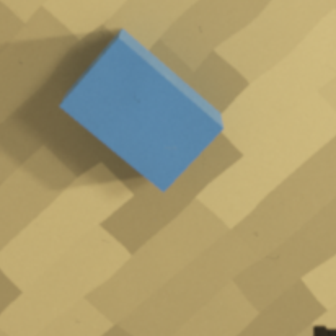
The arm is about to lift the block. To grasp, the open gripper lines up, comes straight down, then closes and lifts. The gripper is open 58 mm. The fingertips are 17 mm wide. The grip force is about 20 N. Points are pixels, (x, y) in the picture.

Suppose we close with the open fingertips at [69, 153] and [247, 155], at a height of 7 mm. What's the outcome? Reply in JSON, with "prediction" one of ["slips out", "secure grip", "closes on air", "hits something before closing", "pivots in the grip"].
{"prediction": "slips out"}
